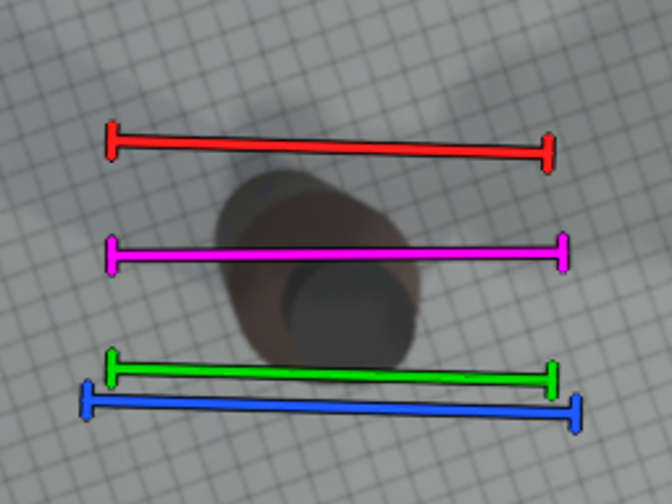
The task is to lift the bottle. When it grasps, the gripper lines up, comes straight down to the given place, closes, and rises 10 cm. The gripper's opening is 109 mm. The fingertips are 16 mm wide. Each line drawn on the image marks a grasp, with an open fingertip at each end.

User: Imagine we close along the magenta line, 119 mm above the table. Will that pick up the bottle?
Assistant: Yes.
